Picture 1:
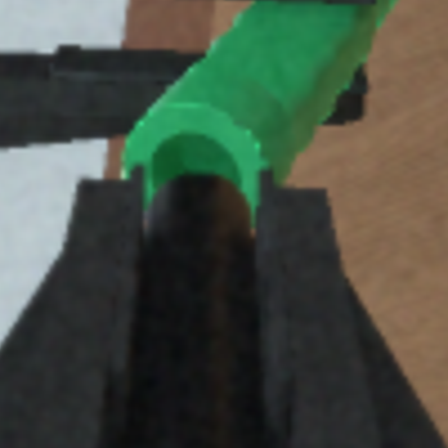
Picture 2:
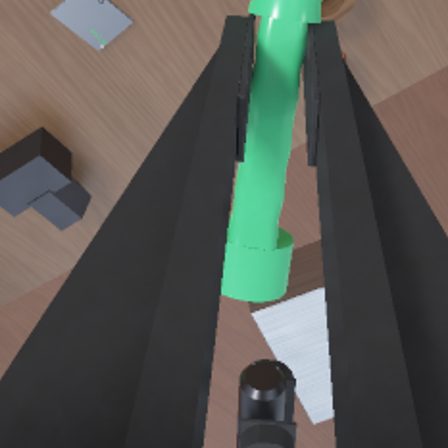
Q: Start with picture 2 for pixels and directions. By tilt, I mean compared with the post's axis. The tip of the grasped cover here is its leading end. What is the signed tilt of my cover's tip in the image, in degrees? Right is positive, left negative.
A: -6°

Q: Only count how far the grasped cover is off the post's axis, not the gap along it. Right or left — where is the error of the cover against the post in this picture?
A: Left

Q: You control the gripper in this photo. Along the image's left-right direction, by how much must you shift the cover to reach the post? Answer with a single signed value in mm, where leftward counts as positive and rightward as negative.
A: -4.8 mm

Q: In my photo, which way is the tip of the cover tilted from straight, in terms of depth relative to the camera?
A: Toward the camera

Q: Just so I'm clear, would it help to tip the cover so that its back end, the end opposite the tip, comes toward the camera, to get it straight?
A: Yes
